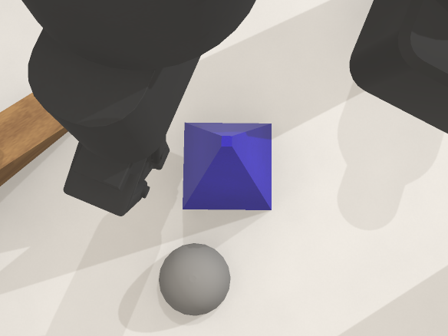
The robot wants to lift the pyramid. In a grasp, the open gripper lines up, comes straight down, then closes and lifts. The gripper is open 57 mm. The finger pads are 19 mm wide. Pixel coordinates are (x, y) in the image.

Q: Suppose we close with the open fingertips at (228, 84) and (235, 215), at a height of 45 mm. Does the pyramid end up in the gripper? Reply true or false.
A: true
